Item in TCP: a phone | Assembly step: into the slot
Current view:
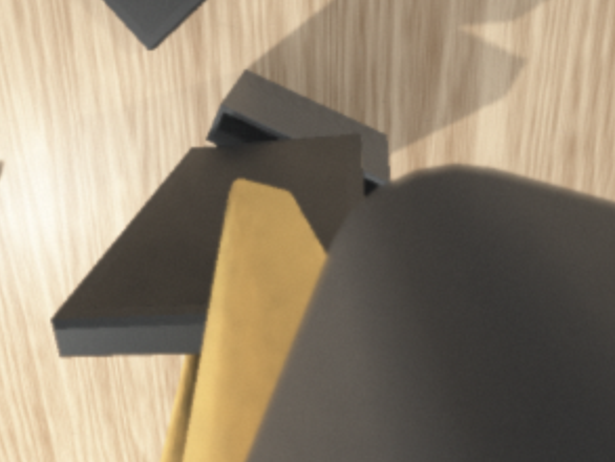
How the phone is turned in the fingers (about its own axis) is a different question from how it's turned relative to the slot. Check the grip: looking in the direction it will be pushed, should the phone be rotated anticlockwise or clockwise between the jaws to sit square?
It should be rotated clockwise between the jaws.

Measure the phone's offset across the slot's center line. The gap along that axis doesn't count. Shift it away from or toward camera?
Away

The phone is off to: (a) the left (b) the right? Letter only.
a

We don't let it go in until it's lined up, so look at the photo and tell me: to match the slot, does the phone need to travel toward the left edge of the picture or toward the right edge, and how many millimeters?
Toward the right edge, 8.1 mm

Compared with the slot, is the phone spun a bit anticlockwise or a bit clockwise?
anticlockwise

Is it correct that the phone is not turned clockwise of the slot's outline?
Yes

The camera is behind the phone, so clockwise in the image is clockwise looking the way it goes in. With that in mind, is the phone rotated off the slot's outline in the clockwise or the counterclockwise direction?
It's rotated off in the counterclockwise direction.

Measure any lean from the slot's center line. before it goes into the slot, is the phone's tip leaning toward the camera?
no

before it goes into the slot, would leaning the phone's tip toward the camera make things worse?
no
